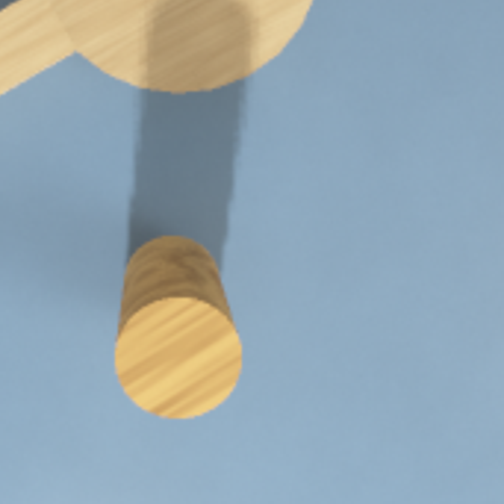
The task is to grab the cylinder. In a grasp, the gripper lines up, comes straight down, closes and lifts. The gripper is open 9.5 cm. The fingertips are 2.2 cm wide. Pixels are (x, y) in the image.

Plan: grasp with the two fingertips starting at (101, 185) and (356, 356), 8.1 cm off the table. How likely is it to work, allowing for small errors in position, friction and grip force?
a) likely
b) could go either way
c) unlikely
c
